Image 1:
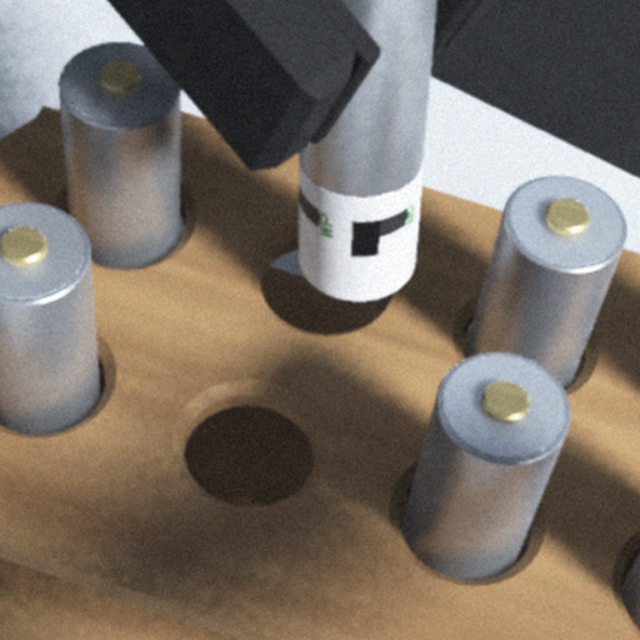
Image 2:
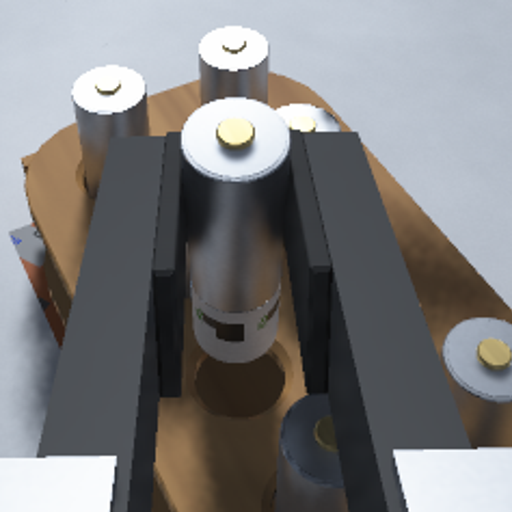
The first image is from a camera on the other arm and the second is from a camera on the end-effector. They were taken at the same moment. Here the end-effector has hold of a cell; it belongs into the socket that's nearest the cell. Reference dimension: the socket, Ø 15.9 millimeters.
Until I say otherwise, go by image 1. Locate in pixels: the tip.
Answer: [357, 259]

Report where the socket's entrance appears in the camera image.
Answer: [322, 277]

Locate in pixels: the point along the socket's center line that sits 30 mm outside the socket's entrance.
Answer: [345, 107]

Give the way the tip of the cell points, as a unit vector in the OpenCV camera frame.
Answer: [0.00, 0.57, 0.82]

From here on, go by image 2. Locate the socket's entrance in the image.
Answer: [239, 372]

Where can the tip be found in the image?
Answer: [235, 325]

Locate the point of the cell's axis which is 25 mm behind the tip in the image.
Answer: [235, 244]

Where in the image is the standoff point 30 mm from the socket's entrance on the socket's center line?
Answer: [239, 263]

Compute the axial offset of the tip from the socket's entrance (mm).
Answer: 7

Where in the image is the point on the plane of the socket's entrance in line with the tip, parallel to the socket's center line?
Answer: [235, 349]

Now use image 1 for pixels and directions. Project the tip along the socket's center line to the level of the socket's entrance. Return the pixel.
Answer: [351, 296]

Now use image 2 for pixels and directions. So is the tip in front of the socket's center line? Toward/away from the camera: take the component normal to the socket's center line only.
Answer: No

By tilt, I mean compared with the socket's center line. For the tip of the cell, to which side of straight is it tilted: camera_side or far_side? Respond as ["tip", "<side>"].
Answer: ["tip", "far_side"]

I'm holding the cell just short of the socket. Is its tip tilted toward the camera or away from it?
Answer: Away from the camera.

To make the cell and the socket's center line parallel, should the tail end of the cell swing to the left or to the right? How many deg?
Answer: 0.2° left

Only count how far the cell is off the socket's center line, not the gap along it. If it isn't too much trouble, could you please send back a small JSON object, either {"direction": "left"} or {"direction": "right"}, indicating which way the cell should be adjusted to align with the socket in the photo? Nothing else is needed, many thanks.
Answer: {"direction": "right"}

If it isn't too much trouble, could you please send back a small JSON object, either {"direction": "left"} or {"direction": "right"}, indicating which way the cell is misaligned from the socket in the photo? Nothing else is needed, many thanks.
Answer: {"direction": "left"}

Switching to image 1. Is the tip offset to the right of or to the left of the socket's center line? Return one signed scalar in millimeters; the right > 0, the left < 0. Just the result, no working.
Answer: +4

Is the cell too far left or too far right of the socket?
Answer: right
